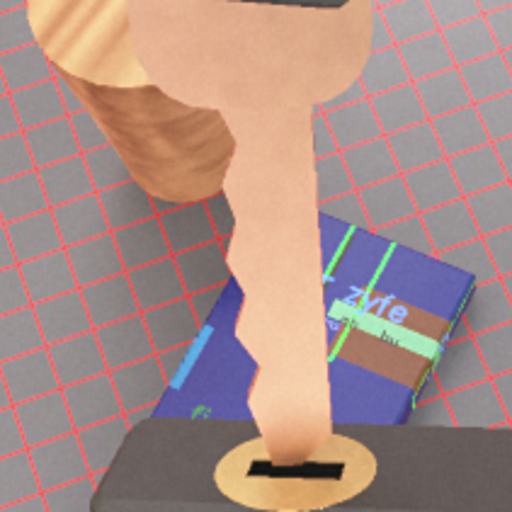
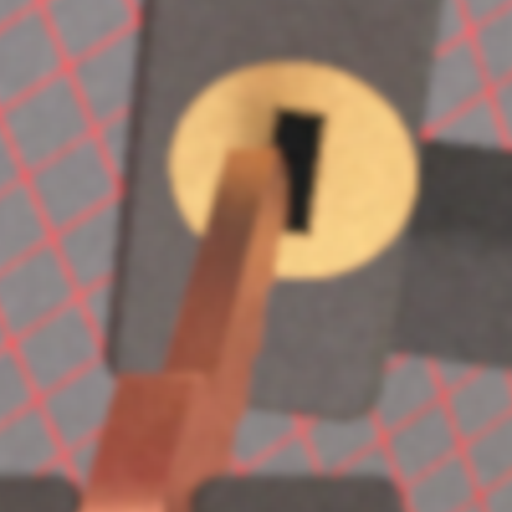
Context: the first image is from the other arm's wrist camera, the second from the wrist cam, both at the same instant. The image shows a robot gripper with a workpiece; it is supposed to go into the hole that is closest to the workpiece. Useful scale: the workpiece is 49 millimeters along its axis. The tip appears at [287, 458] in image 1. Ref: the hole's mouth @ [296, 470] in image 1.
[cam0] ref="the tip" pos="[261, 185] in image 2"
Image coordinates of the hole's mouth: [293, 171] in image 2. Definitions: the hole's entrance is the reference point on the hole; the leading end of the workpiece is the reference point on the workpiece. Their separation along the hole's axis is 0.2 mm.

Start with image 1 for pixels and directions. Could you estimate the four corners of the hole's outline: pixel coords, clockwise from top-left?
[252, 459], [345, 463], [340, 480], [245, 477]
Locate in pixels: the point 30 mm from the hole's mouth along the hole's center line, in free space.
[267, 130]
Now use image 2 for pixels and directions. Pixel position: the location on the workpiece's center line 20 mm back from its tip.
[213, 366]
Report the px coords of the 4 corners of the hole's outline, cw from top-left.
[275, 104], [328, 112], [310, 237], [258, 229]
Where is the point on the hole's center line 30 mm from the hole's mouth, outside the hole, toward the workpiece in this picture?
[239, 458]
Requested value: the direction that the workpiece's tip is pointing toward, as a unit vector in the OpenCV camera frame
[0.15, -0.51, 0.85]
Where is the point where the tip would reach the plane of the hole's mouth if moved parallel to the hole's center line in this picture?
[262, 183]
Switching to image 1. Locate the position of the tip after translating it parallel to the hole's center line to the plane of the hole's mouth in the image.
[287, 460]
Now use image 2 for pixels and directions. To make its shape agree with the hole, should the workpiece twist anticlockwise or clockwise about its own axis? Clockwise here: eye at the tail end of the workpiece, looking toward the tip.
clockwise
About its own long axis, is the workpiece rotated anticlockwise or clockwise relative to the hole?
anticlockwise
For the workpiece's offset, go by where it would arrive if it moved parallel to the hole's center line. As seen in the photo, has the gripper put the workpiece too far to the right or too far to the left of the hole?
It has put it too far to the left.
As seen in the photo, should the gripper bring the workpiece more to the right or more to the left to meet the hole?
It should bring it more to the right.
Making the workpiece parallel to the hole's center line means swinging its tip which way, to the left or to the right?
left
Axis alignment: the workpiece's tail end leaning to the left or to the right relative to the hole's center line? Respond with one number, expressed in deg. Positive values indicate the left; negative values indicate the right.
2
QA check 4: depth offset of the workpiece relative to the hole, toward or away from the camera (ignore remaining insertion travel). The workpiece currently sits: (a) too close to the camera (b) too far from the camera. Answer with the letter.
b
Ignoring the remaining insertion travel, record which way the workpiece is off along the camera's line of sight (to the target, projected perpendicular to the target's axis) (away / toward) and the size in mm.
Away, 1.1 mm
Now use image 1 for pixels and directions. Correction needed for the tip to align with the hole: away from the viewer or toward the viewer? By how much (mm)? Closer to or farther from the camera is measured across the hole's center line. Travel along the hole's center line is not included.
1.9 mm toward
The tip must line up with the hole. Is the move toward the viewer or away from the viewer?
toward
